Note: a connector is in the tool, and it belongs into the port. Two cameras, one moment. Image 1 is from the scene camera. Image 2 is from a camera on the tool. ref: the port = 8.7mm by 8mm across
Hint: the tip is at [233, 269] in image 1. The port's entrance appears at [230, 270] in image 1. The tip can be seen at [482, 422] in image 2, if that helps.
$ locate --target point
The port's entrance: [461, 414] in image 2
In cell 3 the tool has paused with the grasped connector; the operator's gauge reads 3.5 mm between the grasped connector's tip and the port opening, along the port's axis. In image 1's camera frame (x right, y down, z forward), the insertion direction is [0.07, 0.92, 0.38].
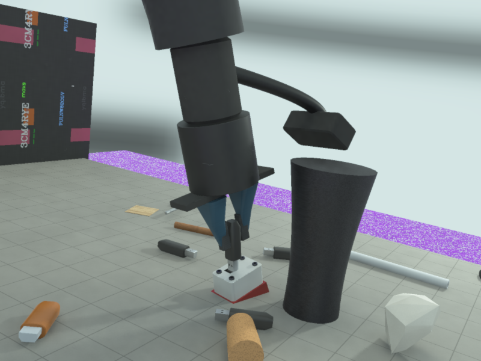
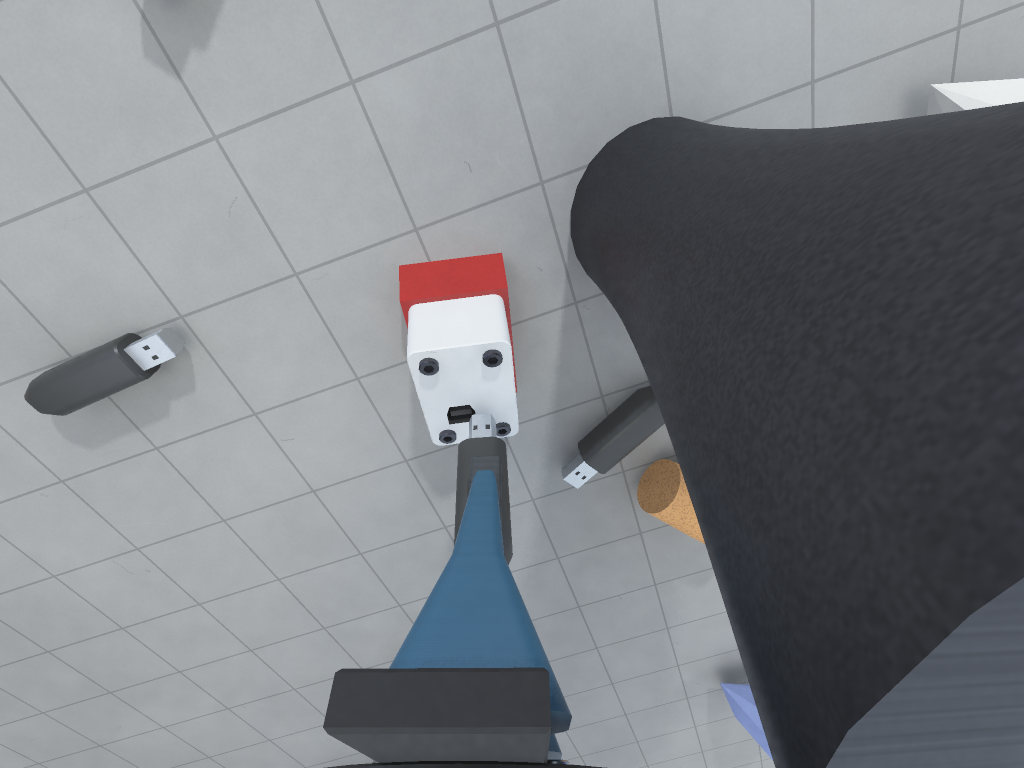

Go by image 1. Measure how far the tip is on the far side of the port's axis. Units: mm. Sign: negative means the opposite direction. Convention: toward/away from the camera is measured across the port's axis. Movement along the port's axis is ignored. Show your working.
Image 1: tip at [233, 269], port at [230, 270]
Image 2: tip at [482, 422], port at [461, 414]
Let g be the gap along the axis, d the offset away from image 1's camera, and s the offset to the right in image 1
s ≈ 3.4 mm
In image 1 it looks 0.2 mm out along the axis: 0.84 g + 0.54 d = 0.2
In image 2 it looks 2.8 mm out along the axis: 0.76 g - 0.37 d - 0.53 s = 2.8
Solving: g = 3.5 mm, d = -5.1 mm
Answer: -5.1

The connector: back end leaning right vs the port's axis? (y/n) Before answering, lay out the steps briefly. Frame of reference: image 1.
Tip at [233, 269]
30 mm back along its center line: [232, 240]
If it were straight, that would be at [231, 242]
The difference has a component of 1.7 px right
At about 1.08 px/mm, that's 1.7 / 1.08 = 1.6 mm
Its back end leans asin(1.6 / 30) = 3° that way, so its tip points left
Answer: yes

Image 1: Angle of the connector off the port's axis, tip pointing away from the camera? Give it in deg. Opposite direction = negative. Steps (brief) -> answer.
If it were straight, the connector would be seen about 58° from end-on
It's seen about 64° from end-on
Its back end leans 64 - 58 = 6° away from the camera, so its tip points towards the camera
Answer: -6

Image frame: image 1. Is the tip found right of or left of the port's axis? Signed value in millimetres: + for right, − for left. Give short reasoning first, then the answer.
Tip at [233, 269], port at [230, 270]
Gap along the axis ≈ 3.5 mm
Pushed straight in, it lands at [233, 272]
Its miss has a component of 3.6 px right
Scale that way ≈ 1.05 px/mm
Offset = 3.6 / 1.05 = 3.4 mm
Answer: 3.4

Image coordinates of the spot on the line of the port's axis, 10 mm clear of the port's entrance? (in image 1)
[229, 261]

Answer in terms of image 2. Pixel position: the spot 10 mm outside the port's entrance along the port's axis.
[462, 440]

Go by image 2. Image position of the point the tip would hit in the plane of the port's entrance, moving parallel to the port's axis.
[481, 413]
